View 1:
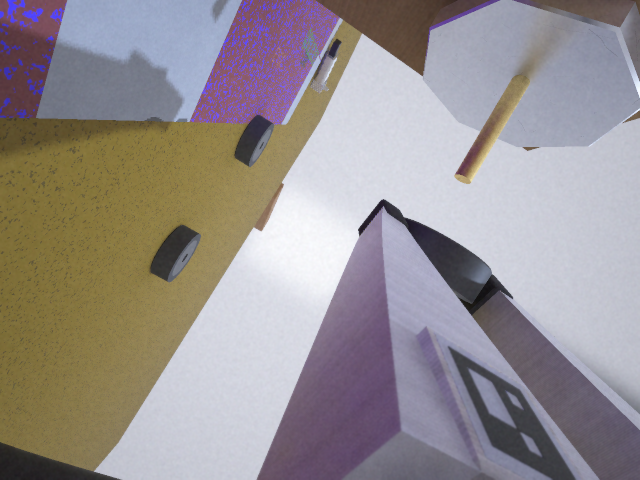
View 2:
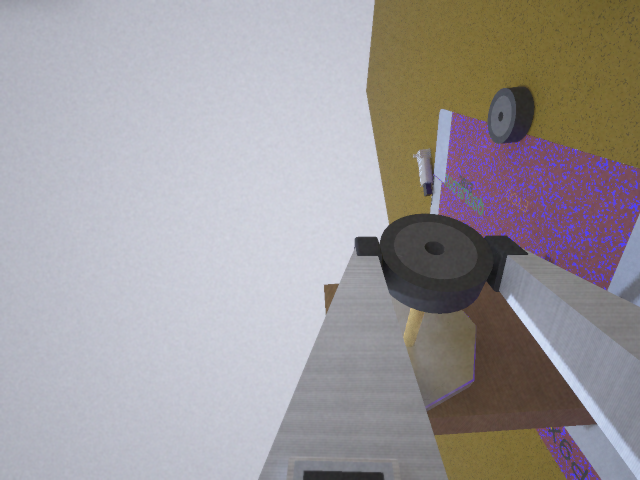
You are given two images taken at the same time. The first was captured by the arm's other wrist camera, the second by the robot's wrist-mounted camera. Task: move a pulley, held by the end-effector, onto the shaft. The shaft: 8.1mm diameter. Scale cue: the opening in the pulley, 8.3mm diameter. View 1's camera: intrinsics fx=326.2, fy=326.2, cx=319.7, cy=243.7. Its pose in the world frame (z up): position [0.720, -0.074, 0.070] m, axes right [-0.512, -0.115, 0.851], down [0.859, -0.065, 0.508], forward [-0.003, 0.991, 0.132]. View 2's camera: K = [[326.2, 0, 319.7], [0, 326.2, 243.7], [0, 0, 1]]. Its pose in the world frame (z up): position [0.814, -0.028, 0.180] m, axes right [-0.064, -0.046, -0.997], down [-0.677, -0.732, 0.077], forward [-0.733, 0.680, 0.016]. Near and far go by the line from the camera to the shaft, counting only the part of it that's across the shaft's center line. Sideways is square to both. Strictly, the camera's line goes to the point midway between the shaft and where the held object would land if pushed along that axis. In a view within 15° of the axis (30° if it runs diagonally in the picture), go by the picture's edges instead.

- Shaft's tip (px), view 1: x=462, y=179
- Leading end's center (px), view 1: x=441, y=244
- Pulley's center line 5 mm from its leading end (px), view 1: x=435, y=253
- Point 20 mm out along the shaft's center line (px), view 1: x=440, y=216
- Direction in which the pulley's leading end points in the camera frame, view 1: [0.54, -0.84, -0.04]
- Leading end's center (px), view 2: x=427, y=271
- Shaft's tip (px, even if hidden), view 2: x=421, y=297
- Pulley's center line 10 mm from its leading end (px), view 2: x=432, y=256
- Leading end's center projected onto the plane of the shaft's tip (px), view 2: x=417, y=308
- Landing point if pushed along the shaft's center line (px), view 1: x=478, y=182
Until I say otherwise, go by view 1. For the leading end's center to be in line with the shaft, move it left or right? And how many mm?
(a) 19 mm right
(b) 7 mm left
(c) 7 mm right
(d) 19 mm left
b
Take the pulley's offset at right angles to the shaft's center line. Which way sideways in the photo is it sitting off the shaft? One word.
right
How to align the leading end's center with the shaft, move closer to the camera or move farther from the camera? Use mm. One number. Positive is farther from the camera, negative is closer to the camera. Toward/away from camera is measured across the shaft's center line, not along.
+5
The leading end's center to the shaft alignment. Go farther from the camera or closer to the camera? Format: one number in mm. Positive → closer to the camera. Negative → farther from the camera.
-5
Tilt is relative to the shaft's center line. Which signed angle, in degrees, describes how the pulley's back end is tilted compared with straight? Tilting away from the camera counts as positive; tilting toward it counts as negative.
+2°
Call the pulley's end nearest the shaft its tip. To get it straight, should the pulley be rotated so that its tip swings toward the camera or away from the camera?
Away from the camera
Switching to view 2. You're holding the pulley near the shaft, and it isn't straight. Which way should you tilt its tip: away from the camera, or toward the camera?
away
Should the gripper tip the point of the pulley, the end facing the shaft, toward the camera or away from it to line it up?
Away from it
